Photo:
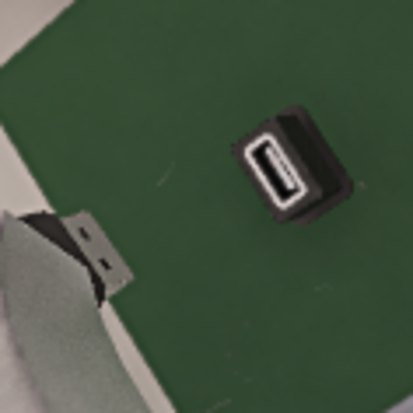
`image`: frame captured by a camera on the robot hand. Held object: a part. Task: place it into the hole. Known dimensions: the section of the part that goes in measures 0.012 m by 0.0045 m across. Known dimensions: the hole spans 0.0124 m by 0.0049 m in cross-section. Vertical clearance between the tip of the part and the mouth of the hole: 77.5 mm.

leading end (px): (101, 252)
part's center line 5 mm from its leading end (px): (85, 257)
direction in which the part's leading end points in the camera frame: [0.47, -0.18, 0.86]
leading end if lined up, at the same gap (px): (87, 216)
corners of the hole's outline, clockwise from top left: (249, 152), (268, 138), (301, 190), (282, 203)
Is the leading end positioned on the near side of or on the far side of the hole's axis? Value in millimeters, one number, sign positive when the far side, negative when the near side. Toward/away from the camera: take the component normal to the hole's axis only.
-1
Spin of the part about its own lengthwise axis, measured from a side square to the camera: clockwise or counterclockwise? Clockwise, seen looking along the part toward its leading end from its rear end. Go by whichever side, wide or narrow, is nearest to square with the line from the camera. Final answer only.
counterclockwise
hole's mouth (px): (275, 171)
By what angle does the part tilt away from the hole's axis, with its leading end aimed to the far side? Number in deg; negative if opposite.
+1.8
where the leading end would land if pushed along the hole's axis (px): (285, 197)
